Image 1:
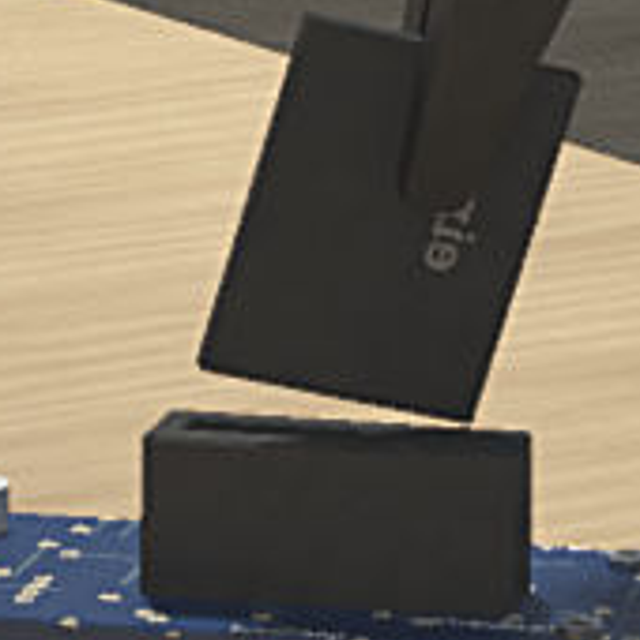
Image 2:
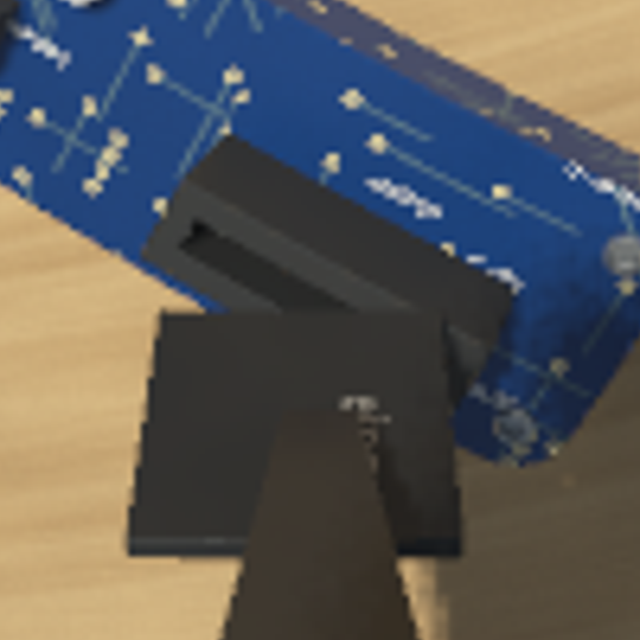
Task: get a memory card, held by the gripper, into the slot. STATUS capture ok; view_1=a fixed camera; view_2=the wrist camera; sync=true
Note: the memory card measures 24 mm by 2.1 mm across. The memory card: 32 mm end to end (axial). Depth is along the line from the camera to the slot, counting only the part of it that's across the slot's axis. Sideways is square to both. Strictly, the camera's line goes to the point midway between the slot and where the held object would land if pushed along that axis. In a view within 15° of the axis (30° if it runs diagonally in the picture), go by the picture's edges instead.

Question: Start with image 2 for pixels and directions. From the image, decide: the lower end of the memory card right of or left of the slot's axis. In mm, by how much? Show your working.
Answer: Leading end at (299, 319), slot at (312, 307)
Gap along the axis ≈ 3.2 mm
Pushed straight in, it lands at (309, 305)
Its miss has a component of 3.8 px left
Scale that way ≈ 11.28 px/mm
Offset = 3.8 / 11.28 = 0.3 mm
Answer: Left, 0.3 mm
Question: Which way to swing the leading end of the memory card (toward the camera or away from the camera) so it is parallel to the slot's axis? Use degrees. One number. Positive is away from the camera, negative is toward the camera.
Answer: 1
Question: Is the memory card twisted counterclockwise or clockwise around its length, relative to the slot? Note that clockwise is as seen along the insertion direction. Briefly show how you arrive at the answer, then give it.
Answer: Across its leading end, its midline runs from (159, 317) to (439, 318)
Matched to the slot, that would run from (171, 269) to (424, 365)
So it's rolled about 26° counterclockwise
Answer: Counterclockwise
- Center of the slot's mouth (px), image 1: (337, 432)
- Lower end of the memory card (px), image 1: (334, 395)
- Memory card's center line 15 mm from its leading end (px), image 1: (385, 231)
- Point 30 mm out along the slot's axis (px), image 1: (340, 82)
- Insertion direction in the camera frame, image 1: [-0.03, 0.98, 0.21]
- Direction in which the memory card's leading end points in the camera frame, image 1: [-0.31, 0.92, 0.25]
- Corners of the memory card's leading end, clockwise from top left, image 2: (159, 307), (439, 308), (438, 327), (160, 326)
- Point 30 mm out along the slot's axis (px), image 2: (207, 463)
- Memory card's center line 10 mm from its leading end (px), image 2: (298, 384)
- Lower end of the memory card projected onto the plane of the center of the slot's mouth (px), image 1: (334, 432)
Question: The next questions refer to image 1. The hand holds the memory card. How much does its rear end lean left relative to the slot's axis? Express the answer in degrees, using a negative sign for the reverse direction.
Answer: -16
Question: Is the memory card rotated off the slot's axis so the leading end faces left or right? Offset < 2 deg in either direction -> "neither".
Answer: Left
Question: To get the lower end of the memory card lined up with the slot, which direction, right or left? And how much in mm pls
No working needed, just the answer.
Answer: Right, 0.3 mm
